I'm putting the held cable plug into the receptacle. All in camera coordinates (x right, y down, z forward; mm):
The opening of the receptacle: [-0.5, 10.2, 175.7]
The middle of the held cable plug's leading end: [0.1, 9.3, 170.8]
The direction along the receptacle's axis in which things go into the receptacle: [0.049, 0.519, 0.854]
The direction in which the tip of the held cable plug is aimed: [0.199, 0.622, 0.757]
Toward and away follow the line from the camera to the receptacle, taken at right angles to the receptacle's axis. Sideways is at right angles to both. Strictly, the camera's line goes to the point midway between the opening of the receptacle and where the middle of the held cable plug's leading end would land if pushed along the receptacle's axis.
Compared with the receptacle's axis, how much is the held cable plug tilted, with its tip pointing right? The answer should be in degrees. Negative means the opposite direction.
8
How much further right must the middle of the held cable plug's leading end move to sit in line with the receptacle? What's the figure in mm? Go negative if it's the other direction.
-0.7
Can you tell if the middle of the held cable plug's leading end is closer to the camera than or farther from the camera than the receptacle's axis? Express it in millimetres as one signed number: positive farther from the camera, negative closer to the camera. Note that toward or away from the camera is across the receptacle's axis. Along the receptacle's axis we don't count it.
-1.9
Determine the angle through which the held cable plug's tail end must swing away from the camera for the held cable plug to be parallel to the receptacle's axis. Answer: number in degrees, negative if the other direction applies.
-9
